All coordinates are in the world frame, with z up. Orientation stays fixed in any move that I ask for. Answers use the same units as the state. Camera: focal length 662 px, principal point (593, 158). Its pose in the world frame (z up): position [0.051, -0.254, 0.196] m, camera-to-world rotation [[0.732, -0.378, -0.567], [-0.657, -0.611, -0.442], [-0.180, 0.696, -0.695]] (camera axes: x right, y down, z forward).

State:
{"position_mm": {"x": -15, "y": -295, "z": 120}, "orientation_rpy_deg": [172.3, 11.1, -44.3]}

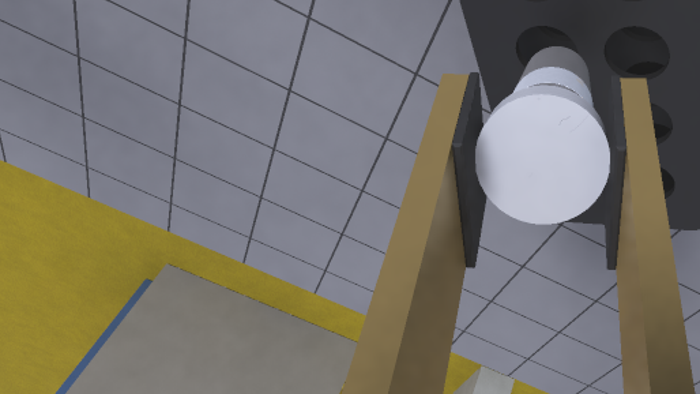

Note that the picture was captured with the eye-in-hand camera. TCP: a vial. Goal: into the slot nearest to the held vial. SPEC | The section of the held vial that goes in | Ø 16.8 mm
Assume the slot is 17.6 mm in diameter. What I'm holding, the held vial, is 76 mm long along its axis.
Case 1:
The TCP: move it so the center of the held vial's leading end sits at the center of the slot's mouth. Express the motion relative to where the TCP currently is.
{"x": -4, "y": 3, "z": -11}

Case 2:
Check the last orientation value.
[172.3, 11.1, -44.3]

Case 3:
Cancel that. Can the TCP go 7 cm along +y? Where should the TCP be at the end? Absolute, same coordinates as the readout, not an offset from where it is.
{"x": -15, "y": -225, "z": 120}
